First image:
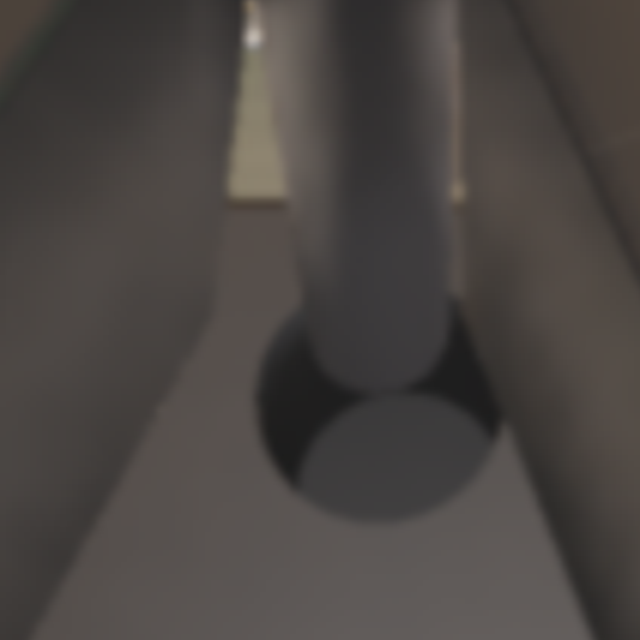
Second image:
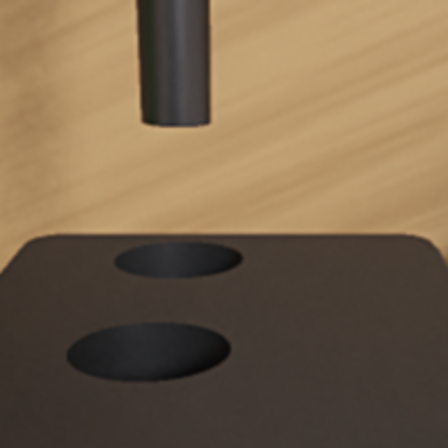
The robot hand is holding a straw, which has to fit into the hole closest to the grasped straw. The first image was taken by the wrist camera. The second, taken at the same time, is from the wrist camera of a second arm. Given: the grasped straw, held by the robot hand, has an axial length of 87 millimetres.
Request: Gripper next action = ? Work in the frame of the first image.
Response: It's lined up and straight, so guide it straight in.
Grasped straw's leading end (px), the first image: (378, 323)
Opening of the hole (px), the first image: (380, 396)
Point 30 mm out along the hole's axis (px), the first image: (349, 245)
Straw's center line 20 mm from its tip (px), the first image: (371, 210)
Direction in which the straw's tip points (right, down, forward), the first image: [-0.06, 0.41, 0.91]
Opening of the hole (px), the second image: (178, 259)
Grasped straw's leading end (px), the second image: (176, 121)
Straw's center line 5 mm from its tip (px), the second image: (174, 60)
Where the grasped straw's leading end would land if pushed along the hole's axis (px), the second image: (183, 256)
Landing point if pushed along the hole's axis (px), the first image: (388, 377)
